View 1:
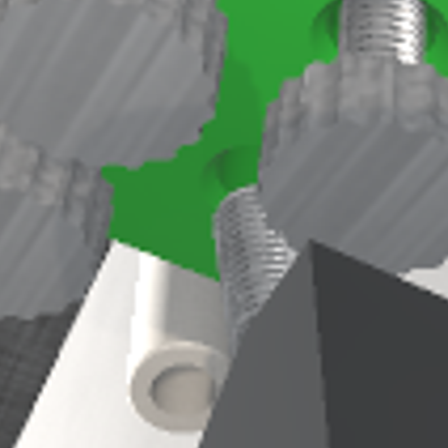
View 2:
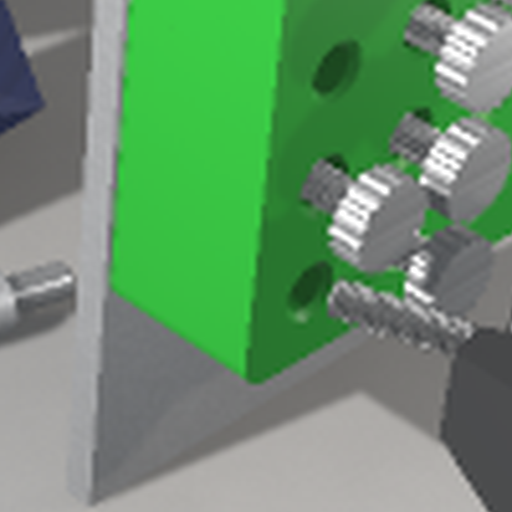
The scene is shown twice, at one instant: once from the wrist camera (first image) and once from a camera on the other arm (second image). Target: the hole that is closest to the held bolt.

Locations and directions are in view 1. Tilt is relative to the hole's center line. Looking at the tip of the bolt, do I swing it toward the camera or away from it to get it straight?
Toward
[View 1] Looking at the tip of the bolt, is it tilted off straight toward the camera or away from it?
Away
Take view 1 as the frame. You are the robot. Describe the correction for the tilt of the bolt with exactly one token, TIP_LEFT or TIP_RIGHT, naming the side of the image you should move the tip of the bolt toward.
TIP_RIGHT
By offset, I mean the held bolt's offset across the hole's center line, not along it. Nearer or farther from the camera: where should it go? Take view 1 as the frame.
farther
